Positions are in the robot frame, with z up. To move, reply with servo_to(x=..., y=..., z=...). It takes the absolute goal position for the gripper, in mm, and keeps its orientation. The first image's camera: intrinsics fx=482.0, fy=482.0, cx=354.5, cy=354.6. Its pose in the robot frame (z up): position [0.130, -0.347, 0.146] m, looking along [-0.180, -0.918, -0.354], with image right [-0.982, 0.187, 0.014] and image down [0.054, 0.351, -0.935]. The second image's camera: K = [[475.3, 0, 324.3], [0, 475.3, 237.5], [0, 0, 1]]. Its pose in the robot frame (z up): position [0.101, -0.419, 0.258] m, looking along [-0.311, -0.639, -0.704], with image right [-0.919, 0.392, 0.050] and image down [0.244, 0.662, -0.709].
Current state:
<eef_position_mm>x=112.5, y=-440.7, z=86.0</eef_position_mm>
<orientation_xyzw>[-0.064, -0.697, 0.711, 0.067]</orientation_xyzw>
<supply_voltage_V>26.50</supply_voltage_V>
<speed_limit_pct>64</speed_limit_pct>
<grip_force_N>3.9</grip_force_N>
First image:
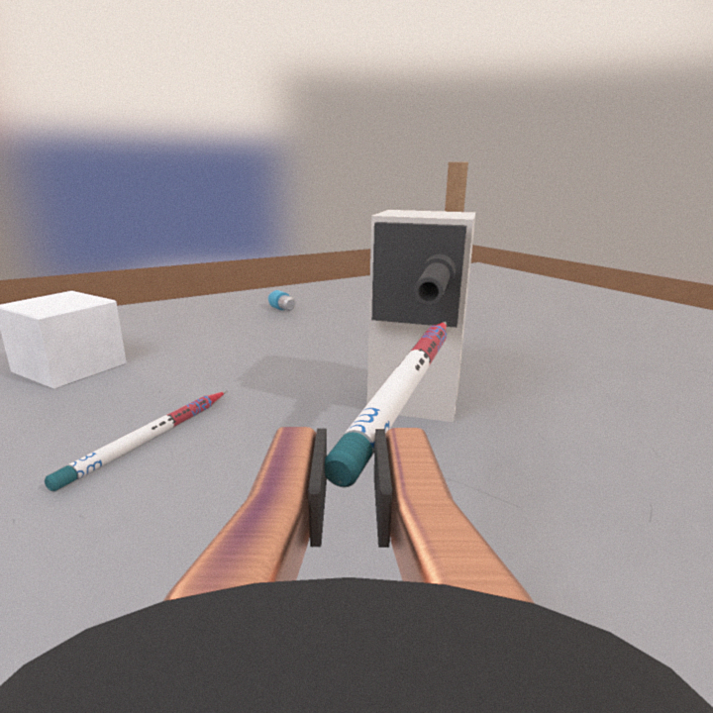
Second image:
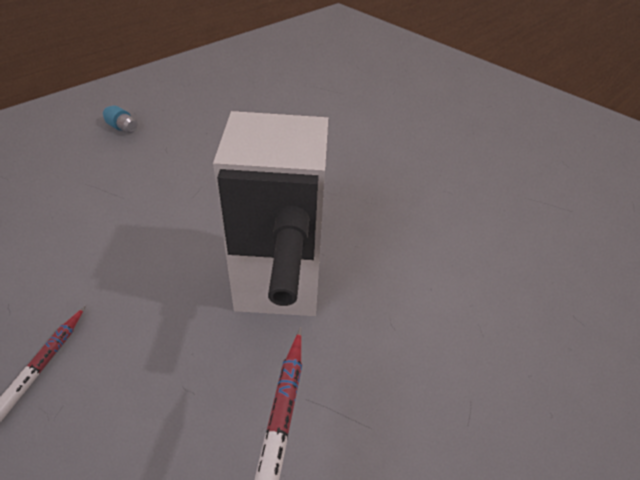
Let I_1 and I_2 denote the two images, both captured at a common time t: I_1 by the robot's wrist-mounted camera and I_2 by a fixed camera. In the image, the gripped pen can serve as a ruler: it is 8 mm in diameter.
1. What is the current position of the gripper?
x=112.5, y=-440.7, z=86.0
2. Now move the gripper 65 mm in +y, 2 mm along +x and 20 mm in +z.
servo_to(x=114.5, y=-375.7, z=106.0)
